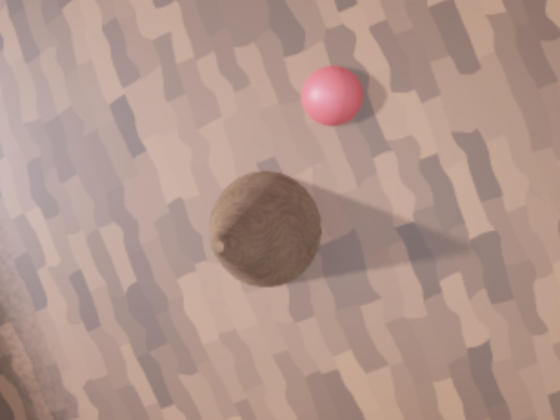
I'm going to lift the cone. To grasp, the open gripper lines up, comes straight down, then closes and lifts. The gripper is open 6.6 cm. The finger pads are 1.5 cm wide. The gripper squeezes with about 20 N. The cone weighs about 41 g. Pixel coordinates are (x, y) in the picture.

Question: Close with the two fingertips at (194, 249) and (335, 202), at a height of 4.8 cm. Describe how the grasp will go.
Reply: It's held firmly, and lifts cleanly.
